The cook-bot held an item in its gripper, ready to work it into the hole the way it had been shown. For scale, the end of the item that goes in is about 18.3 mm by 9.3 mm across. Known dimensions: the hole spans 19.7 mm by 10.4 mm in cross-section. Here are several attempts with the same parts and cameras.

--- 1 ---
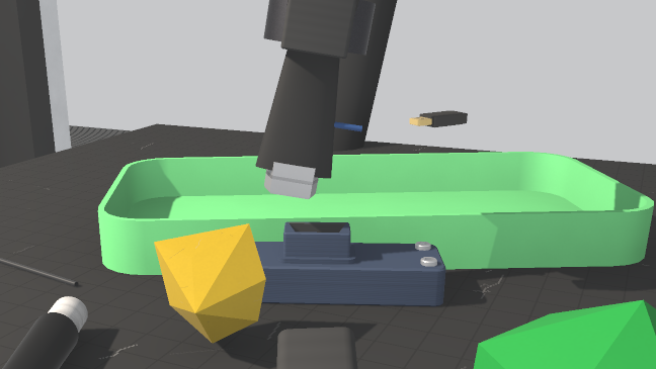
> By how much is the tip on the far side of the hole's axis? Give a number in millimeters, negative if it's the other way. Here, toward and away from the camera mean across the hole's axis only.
0.5
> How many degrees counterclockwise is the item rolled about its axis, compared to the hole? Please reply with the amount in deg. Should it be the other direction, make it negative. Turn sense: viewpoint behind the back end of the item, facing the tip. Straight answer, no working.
2
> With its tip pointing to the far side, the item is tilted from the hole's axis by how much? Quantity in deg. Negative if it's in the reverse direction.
-4
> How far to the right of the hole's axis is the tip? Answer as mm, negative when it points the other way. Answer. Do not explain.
-9.7
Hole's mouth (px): (317, 227)
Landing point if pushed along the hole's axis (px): (289, 226)
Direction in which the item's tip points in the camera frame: [-0.15, 0.94, 0.30]

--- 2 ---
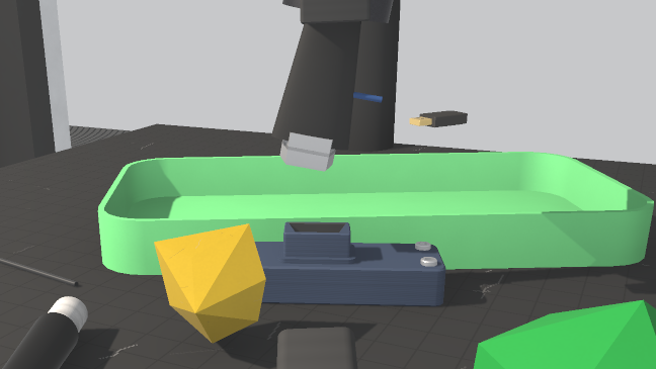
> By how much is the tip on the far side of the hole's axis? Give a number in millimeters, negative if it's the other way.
-1.1
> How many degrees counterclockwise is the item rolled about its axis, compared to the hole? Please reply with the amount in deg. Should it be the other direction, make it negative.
0
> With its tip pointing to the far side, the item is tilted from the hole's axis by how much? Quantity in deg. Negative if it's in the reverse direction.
1
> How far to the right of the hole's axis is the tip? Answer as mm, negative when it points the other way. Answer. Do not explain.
-4.3
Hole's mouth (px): (317, 227)
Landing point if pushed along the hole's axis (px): (304, 228)
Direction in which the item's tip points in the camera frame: [-0.16, 0.91, 0.37]

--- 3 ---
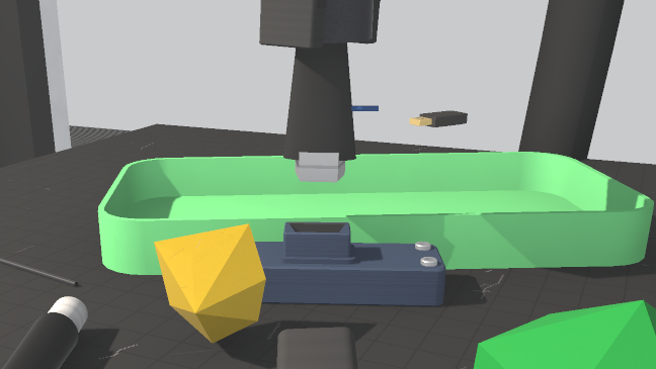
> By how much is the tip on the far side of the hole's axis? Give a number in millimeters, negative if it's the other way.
17.9
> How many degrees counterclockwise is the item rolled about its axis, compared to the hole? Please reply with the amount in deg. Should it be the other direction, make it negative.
-3
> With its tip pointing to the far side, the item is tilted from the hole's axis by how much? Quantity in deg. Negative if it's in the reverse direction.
3
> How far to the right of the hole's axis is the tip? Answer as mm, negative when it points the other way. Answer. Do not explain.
0.4
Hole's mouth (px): (317, 227)
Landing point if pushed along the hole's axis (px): (318, 212)
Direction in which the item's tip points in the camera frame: [0.02, 0.92, 0.40]

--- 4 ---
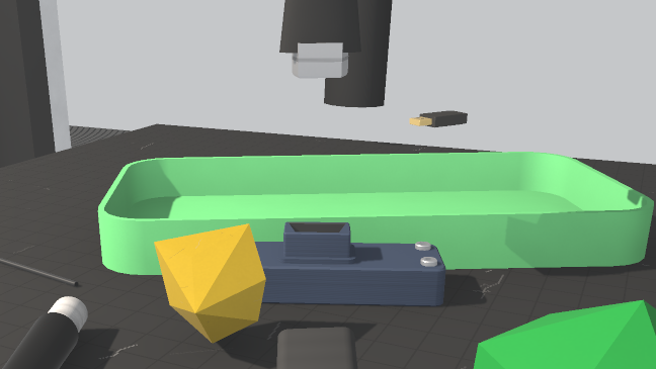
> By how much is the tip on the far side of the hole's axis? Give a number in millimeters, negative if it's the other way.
0.0
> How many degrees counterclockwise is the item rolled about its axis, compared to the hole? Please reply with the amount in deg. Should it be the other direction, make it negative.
0
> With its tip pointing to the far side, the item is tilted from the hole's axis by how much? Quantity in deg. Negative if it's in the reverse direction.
0
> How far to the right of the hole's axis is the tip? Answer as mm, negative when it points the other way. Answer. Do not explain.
0.0
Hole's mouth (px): (317, 227)
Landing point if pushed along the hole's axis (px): (317, 227)
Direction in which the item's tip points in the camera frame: [0.01, 0.93, 0.36]
